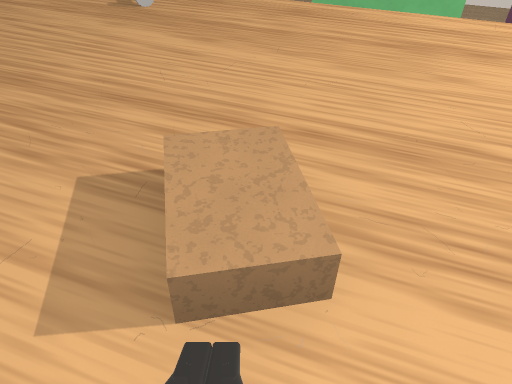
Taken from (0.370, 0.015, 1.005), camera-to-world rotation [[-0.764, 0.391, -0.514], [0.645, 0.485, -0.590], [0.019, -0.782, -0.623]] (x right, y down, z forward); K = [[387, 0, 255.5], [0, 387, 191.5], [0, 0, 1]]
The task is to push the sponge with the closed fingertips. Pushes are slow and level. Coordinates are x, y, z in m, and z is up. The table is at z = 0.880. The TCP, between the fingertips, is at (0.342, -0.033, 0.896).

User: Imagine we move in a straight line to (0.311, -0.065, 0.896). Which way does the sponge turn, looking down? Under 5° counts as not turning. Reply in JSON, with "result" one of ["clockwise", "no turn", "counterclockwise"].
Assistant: {"result": "no turn"}
